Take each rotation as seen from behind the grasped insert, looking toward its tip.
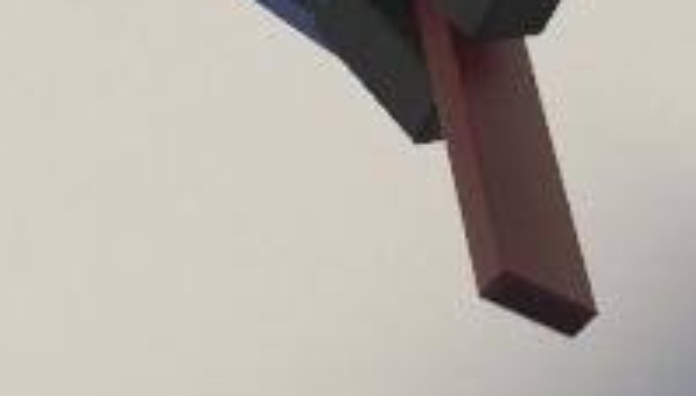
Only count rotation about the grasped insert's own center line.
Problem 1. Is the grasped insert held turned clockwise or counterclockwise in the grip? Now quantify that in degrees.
counterclockwise, 13.1°
